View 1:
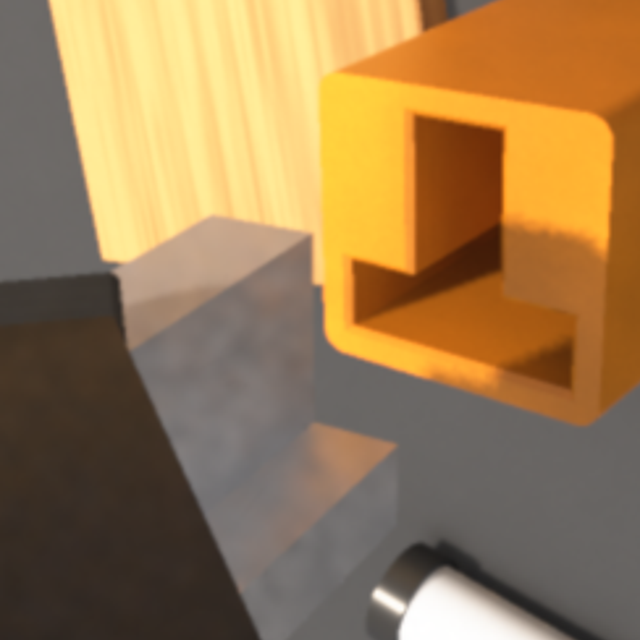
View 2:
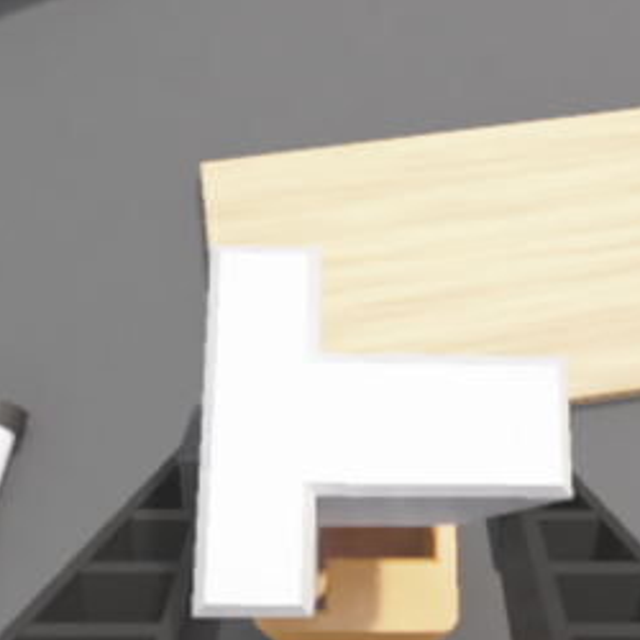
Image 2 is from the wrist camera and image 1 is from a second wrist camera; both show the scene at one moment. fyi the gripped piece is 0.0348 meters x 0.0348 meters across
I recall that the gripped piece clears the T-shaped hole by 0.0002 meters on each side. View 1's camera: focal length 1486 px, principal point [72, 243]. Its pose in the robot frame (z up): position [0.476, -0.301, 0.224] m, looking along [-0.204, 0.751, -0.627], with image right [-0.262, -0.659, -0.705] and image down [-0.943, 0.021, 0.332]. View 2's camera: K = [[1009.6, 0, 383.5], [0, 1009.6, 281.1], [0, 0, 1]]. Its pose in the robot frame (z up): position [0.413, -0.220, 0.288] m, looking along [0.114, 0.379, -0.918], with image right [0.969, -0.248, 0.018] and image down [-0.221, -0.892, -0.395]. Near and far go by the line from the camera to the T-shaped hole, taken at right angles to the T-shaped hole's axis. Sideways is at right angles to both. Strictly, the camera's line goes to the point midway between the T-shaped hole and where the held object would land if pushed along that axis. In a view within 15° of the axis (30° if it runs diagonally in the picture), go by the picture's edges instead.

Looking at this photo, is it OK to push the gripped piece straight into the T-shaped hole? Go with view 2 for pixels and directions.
No. Swing the gripped piece's tail end 2° to the left and 8° toward the top of the picture, pivoting on its tip. Then guide it straight in.
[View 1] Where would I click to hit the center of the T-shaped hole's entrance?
[453, 244]
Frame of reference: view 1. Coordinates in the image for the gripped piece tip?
[269, 355]
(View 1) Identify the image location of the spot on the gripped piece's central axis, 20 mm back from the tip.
[177, 423]
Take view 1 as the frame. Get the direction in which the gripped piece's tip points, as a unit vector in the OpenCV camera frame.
[0.60, -0.32, 0.73]
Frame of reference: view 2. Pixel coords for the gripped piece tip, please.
[355, 489]
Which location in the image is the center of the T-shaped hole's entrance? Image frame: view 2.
[356, 526]
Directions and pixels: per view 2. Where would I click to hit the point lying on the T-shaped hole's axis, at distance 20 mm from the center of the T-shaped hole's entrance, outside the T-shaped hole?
[355, 510]
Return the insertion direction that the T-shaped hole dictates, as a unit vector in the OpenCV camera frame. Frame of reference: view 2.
[-0.02, 0.40, 0.92]
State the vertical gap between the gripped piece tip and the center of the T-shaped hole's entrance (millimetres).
40.5 mm
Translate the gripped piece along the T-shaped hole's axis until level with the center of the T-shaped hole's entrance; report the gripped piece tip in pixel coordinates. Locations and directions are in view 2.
[356, 526]
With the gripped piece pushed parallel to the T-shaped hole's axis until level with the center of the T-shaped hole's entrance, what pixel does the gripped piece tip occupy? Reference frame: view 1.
[452, 243]
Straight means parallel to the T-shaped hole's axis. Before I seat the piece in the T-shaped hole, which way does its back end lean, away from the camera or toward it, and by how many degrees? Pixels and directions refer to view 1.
Toward the camera, by 8 degrees.
